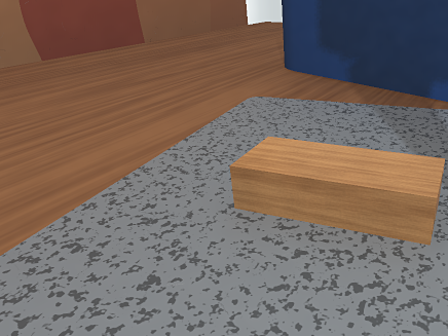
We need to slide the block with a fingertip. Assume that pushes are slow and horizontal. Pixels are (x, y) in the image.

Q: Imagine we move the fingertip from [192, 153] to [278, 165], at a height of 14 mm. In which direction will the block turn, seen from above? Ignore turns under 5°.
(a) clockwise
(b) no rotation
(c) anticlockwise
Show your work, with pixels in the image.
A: In the image, it goes mostly right.
The center of mass is at [338, 183]. Projected to the push's height, it's at [338, 174].
The push's line passes through the center of mass.
Pushing right, through the center of mass, slides it with almost no turn.
Answer: b
